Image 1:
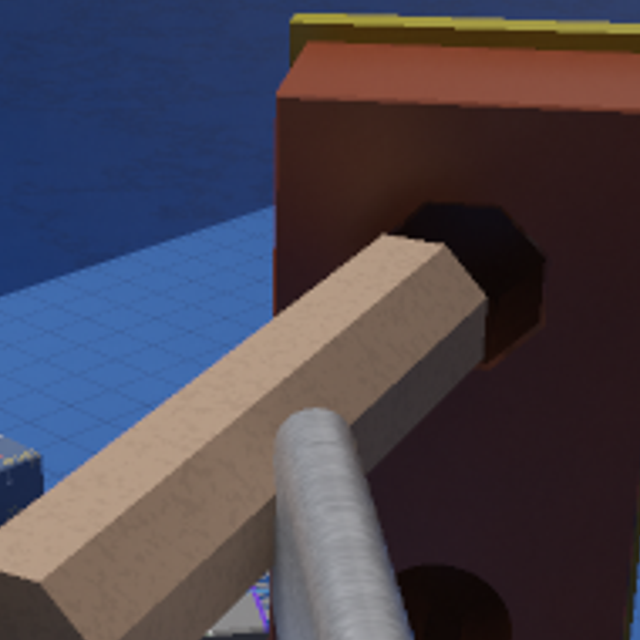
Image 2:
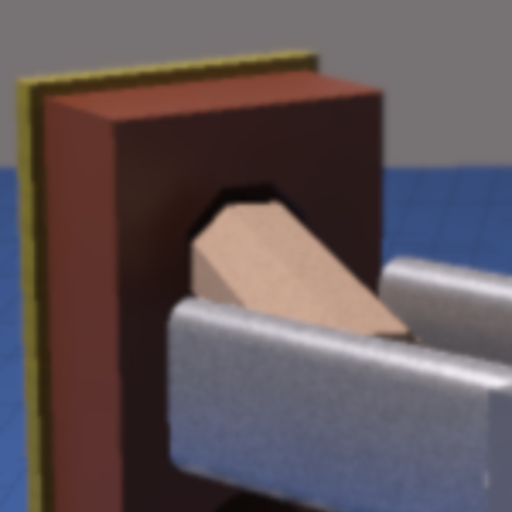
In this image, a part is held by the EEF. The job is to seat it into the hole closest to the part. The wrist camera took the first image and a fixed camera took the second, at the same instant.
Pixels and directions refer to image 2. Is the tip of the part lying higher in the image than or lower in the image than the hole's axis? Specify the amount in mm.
lower, 1.5 mm

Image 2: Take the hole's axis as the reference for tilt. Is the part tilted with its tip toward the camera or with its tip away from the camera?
It's tilted 15° with its tip away from the camera.

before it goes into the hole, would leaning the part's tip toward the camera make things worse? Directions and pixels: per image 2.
no

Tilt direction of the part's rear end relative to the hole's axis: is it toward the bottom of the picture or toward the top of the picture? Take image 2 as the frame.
down

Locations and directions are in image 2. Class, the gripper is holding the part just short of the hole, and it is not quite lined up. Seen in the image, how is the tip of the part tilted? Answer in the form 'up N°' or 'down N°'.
up 7°

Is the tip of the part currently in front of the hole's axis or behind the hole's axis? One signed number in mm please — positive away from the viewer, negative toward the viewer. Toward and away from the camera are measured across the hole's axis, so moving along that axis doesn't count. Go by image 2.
-4.1

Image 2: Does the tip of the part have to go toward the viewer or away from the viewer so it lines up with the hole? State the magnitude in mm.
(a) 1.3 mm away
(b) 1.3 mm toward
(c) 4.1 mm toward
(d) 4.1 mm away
d
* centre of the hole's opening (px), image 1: (458, 286)
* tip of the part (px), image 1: (410, 314)
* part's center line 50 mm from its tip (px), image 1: (186, 509)
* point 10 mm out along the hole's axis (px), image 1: (450, 320)
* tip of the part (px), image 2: (253, 264)
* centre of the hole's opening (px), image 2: (248, 251)
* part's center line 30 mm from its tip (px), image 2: (295, 311)
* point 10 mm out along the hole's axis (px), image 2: (281, 263)
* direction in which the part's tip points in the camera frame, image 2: [-0.06, -0.29, 0.95]
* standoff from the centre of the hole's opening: 9.9 mm
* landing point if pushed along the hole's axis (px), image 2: (221, 252)
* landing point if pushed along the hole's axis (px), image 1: (419, 281)

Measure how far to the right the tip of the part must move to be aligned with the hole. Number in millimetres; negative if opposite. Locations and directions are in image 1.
+4.3

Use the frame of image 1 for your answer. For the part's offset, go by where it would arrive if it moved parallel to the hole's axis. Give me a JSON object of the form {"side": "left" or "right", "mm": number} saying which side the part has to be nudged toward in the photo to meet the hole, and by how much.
{"side": "right", "mm": 4.3}

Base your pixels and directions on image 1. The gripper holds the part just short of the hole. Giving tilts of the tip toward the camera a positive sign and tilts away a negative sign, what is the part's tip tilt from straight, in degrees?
+3°

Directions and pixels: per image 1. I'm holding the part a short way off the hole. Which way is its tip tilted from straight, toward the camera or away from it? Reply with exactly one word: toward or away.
toward
